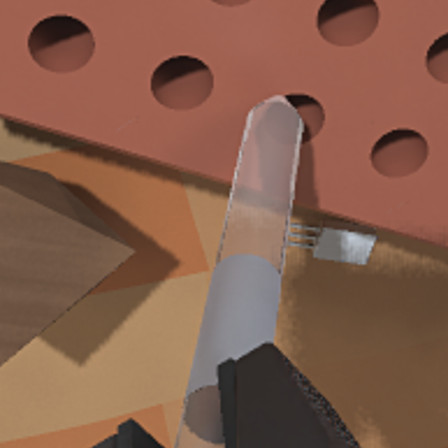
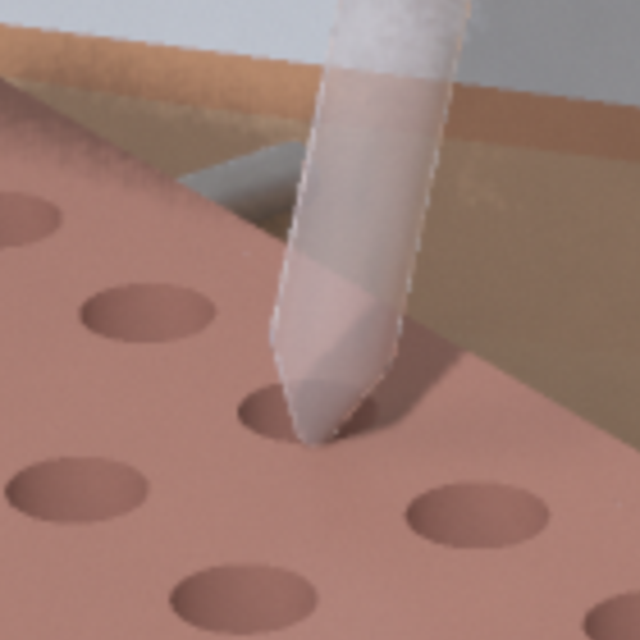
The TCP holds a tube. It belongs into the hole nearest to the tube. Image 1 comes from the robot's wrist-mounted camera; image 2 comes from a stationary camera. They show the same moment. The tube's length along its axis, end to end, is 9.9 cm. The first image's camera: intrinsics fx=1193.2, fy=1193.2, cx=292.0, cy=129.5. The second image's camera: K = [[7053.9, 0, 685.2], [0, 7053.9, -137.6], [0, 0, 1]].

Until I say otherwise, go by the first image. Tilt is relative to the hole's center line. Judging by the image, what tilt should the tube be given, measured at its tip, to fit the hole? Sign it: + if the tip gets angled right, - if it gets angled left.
-12°
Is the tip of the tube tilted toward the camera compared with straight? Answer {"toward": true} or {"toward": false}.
{"toward": false}
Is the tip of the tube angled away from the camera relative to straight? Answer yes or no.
yes
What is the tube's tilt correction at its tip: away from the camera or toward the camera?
The tip needs 5° toward the camera.
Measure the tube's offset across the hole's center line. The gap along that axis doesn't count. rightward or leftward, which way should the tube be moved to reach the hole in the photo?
rightward
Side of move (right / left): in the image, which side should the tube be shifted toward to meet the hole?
Right
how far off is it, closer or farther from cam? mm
closer, 4.8 mm
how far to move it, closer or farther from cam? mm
farther, 4.8 mm
